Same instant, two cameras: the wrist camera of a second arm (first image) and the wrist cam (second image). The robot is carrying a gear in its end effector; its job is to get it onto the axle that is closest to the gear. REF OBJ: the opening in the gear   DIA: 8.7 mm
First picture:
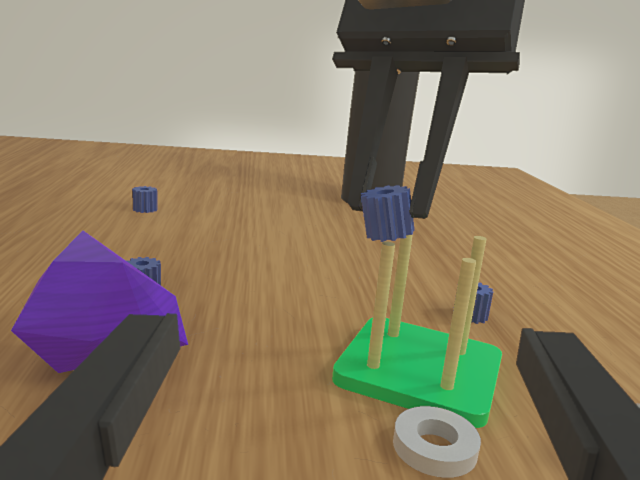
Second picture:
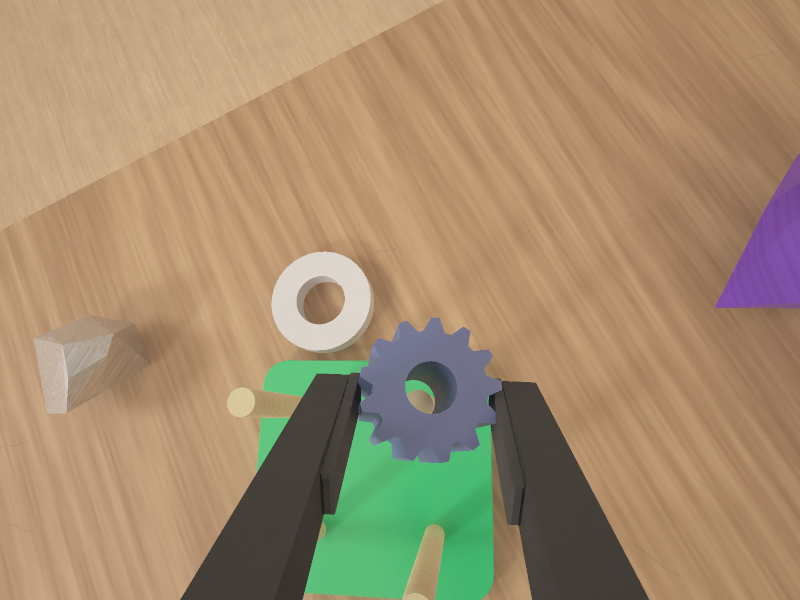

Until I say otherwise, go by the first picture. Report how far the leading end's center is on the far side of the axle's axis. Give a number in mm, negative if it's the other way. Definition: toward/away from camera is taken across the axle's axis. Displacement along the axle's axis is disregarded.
-0.7
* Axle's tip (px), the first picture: (388, 243)
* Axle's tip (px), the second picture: (418, 405)
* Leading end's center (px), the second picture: (414, 401)
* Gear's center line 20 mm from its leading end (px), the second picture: (429, 388)
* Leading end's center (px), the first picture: (390, 233)
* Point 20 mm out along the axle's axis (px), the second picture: (408, 401)
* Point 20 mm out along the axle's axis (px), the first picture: (393, 205)
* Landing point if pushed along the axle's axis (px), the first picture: (388, 244)
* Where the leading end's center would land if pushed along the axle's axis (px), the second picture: (416, 402)
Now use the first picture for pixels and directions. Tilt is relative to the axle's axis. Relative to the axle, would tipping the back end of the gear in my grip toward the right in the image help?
Yes
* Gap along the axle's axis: 5.7 mm
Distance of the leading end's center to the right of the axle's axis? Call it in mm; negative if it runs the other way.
0.2
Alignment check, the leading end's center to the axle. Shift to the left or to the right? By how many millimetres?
Left, 0.2 mm
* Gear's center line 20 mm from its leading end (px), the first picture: (385, 194)
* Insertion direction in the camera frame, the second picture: [0.12, 0.23, 0.97]
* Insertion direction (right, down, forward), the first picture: [-0.08, 0.94, 0.32]
